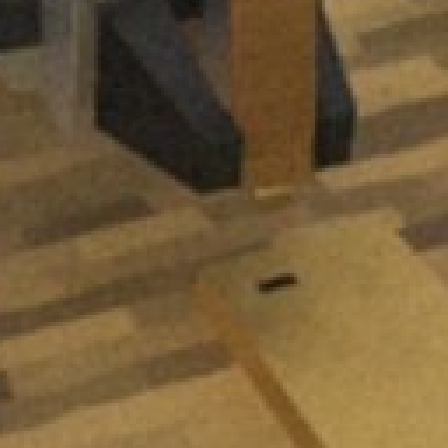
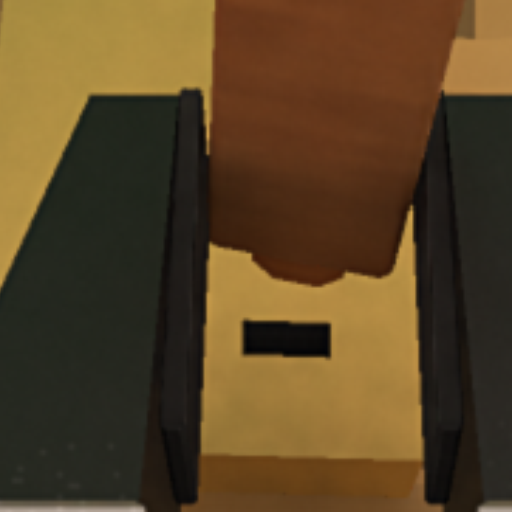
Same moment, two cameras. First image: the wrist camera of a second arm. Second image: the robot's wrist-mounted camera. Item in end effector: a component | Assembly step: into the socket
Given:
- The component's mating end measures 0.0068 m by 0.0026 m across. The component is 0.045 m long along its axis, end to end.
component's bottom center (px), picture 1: (272, 210)
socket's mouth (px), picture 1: (277, 283)
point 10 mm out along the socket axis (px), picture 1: (276, 239)
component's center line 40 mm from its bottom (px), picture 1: (272, 8)
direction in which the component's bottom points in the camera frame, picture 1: [0.02, 0.72, 0.70]
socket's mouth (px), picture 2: (286, 338)
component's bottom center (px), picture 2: (297, 275)
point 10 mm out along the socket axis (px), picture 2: (294, 286)
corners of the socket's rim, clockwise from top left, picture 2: (242, 319), (330, 322), (330, 358), (241, 355)
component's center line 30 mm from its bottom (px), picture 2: (334, 29)
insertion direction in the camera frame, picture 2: [-0.08, 0.47, 0.88]
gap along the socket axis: 15.2 mm
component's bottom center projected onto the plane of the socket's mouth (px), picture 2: (284, 357)
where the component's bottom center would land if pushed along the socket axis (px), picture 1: (273, 277)
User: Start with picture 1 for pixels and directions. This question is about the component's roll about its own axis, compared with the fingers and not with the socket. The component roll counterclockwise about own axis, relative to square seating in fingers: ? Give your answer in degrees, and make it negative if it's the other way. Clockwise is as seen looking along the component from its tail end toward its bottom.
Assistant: -10.2
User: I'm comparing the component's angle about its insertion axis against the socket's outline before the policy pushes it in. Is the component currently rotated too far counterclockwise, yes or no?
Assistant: No.
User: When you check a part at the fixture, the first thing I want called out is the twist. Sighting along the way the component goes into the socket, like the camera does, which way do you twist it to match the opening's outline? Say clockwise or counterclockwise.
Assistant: counterclockwise
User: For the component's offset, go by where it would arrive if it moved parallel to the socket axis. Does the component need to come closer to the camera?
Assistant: Yes.
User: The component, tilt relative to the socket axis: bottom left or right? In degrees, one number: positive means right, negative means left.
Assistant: -0.6
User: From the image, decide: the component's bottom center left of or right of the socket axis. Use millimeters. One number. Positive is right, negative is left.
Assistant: -0.6
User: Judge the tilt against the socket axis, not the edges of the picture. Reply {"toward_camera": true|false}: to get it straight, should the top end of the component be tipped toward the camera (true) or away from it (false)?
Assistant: {"toward_camera": false}
